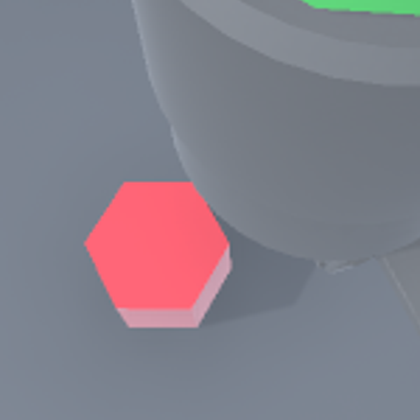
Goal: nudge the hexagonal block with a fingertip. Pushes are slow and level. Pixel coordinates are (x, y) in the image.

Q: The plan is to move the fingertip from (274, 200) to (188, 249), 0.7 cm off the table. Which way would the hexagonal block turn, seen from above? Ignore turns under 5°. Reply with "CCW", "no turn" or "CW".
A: no turn
